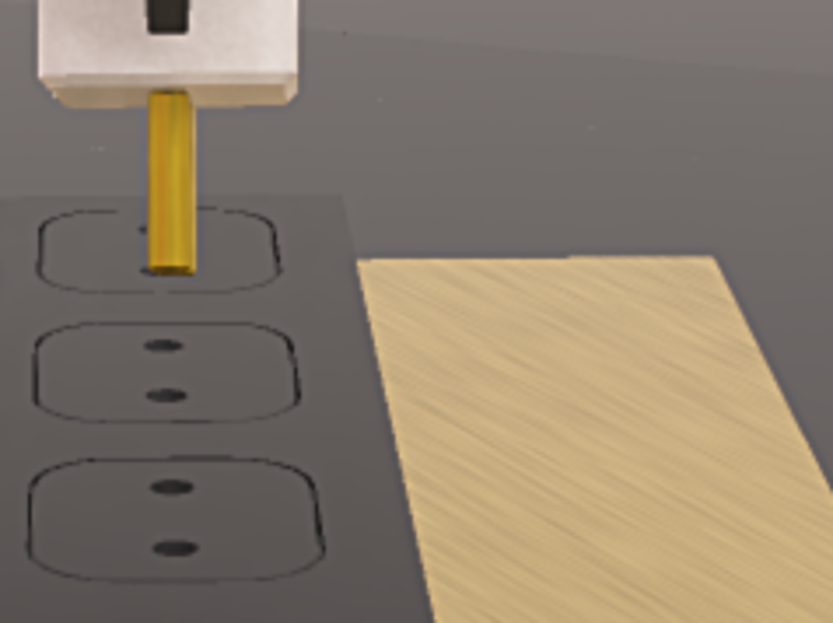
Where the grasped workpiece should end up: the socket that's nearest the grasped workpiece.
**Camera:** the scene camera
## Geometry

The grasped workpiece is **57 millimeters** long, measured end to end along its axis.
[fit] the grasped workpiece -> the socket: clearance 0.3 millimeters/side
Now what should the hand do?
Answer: Swing the grasped workpiece's back end 18.1° nearer to the camera, pivoting on its leading end. Twist it 2.9° anticlockwise, as seen from its back end. Shift the grasped workpiece 2.6 mm further from the camera. Then guide it straight in.
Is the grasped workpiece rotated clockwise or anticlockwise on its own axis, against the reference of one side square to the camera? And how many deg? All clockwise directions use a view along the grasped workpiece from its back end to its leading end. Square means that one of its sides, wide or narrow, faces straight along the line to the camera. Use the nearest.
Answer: clockwise, 1.8°
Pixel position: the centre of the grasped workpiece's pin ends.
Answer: x=172, y=274
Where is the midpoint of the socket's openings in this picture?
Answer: x=173, y=517
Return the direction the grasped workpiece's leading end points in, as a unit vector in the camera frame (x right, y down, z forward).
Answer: [0.01, 1.00, 0.01]
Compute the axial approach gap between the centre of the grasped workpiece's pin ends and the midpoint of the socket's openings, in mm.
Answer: 27.9 mm
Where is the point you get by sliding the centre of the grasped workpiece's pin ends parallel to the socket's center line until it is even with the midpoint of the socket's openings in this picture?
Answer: x=172, y=525
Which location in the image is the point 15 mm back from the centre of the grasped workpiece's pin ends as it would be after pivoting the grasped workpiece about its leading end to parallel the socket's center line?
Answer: x=172, y=134
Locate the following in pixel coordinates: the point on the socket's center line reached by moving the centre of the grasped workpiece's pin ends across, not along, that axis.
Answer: x=173, y=266
